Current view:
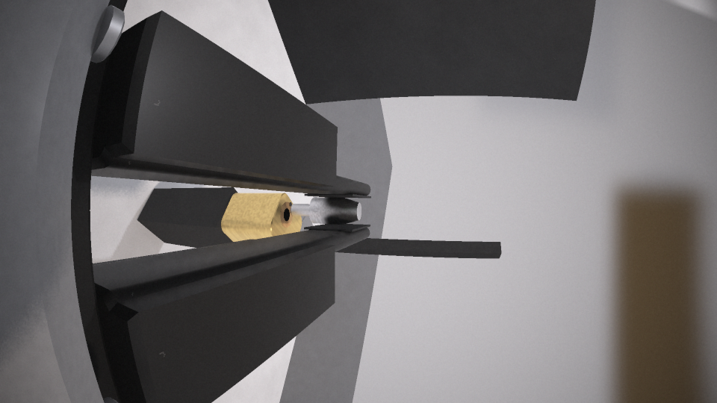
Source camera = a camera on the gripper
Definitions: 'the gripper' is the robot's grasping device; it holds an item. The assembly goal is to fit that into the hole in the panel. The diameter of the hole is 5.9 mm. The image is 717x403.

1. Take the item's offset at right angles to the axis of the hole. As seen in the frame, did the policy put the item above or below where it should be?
Above
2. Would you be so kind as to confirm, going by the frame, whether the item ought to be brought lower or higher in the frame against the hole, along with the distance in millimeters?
Lower, 2.4 mm
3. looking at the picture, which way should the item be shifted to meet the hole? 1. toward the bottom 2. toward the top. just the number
1
